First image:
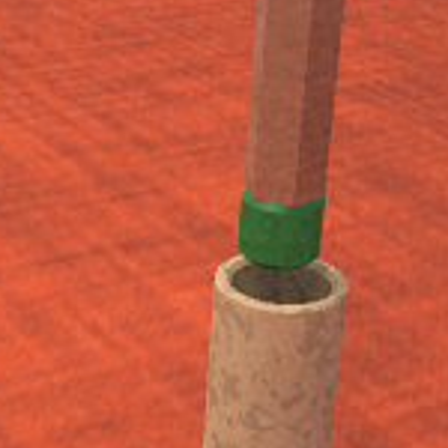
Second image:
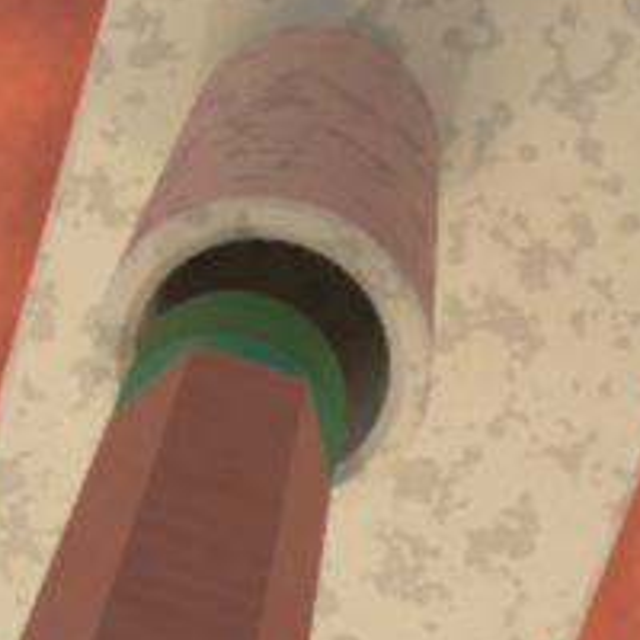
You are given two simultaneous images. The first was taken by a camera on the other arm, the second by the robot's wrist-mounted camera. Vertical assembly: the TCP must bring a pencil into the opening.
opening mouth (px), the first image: (281, 278)
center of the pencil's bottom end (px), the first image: (278, 255)
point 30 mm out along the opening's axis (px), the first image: (301, 57)
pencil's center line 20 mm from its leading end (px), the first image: (290, 109)
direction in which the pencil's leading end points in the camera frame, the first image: [-0.06, 0.91, 0.42]
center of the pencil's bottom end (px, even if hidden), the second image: (237, 391)
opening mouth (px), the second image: (261, 369)
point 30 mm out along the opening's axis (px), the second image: (206, 592)
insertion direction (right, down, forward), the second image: [0.01, -0.44, 0.90]
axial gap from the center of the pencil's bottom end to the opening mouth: 3.0 mm
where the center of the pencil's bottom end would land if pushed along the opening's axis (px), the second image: (242, 373)
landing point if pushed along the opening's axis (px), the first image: (276, 275)

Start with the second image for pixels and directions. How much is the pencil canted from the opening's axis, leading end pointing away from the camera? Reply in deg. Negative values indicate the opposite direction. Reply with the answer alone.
0
